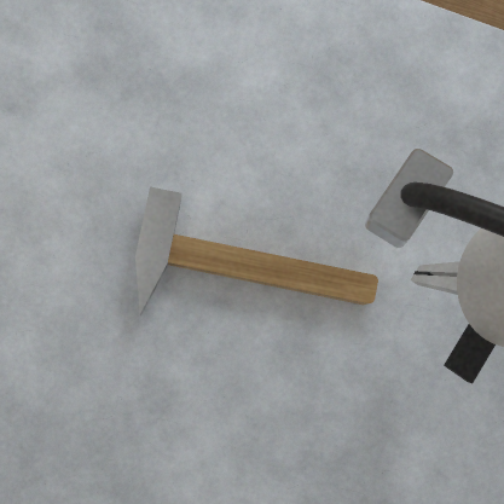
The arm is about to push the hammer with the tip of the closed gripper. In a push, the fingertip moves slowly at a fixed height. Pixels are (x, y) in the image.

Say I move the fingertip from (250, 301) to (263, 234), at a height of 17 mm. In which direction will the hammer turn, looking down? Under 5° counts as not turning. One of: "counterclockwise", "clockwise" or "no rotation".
counterclockwise
